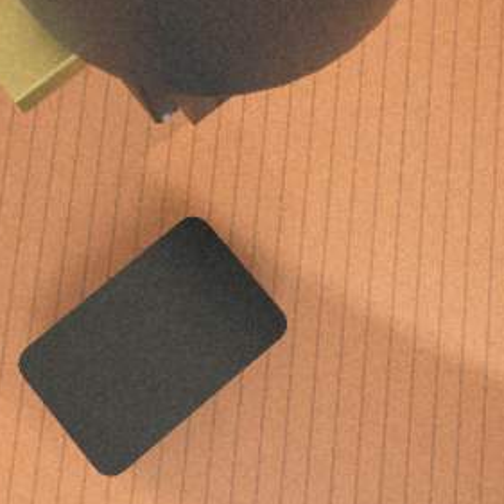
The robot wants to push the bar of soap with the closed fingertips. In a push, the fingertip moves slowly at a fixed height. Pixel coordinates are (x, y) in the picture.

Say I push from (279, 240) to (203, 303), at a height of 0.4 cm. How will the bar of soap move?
It slides along with almost no turn.
